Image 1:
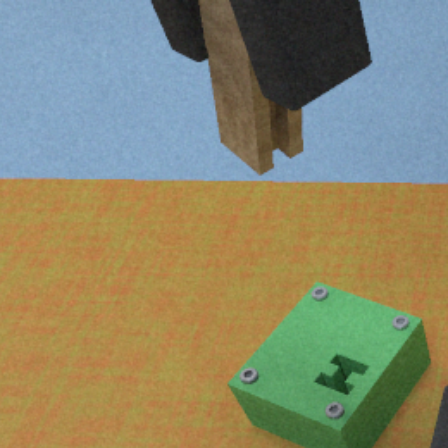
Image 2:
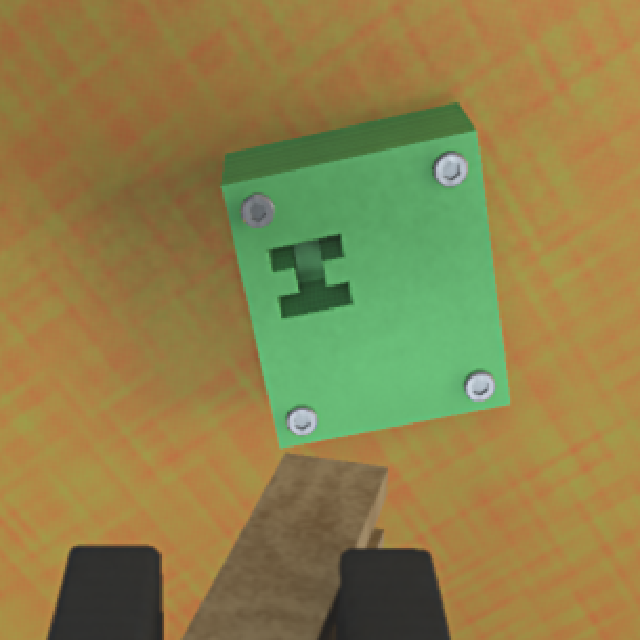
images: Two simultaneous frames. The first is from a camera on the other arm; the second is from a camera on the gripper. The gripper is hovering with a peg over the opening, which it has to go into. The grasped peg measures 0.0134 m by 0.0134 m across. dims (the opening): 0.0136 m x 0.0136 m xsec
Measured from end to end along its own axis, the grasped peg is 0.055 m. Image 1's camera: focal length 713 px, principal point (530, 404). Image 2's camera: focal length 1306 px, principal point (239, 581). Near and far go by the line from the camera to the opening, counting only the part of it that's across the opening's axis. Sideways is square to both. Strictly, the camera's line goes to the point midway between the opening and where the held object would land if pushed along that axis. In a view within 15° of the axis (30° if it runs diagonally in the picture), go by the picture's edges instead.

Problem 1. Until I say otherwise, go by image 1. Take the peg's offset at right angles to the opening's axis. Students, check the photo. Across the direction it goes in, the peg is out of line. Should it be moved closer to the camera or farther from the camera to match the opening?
Closer

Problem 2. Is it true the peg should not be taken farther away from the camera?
Yes

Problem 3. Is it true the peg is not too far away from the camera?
No

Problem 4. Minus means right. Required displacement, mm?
1.6 mm

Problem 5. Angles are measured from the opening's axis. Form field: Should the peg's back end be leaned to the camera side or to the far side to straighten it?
The back end should be leaned 12° to the far side.

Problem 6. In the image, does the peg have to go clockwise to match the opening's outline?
No.

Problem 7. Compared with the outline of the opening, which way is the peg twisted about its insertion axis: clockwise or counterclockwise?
It's twisted clockwise.

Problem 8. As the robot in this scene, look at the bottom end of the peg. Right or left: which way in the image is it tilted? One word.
left

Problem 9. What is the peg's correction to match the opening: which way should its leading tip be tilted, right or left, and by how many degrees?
Right, 11 degrees

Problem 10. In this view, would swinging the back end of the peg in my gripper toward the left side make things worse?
No
